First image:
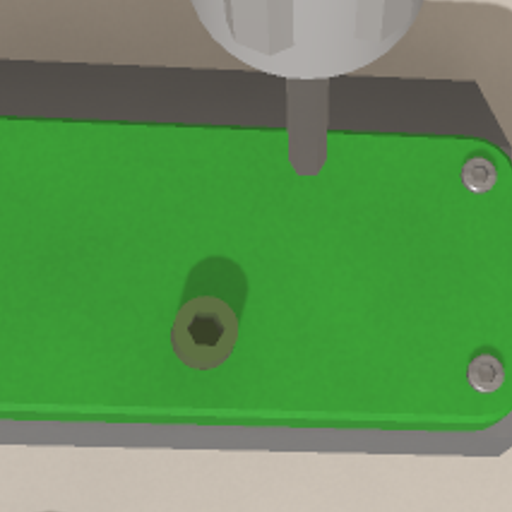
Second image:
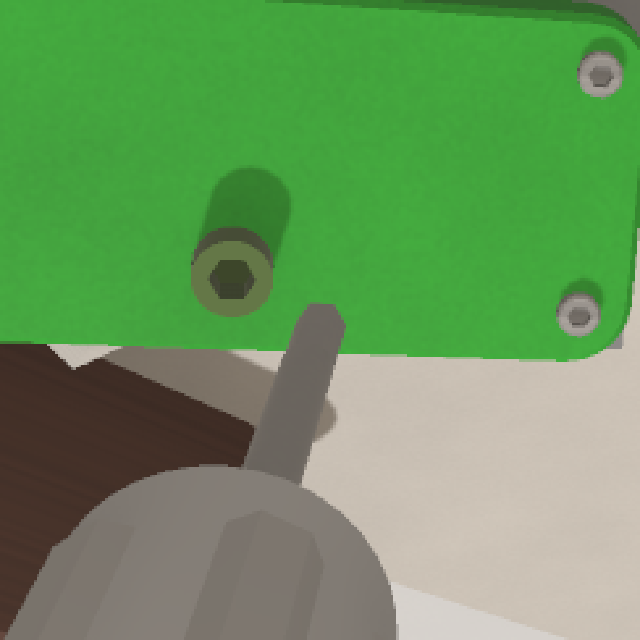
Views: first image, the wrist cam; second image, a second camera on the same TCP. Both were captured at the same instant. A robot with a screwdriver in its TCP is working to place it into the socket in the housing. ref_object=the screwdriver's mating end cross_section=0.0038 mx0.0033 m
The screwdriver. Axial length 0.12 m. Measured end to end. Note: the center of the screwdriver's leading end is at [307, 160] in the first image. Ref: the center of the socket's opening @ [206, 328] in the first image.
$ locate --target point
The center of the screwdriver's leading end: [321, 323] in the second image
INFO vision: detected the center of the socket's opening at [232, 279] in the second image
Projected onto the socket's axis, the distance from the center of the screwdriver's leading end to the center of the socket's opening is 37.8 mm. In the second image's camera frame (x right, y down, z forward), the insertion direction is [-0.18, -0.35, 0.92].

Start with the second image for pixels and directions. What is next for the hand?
Tilt the screwdriver's rear end 7.2° right, pivoting on its leading end. Move the screwdriver 7.4 mm left and 8.8 mm farther from the camera. Then push it straight in.
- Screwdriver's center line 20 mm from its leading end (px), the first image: [307, 96]
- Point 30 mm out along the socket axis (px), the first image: [229, 266]
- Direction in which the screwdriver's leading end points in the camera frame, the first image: [0.00, 0.44, 0.90]
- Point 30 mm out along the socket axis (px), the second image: [226, 394]
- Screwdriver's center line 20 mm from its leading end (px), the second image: [290, 416]
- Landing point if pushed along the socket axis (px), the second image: [312, 189]
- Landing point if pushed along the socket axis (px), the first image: [267, 252]
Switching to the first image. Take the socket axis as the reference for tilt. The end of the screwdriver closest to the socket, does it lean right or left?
It leans right.
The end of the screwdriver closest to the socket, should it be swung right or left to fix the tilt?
It should be swung left.
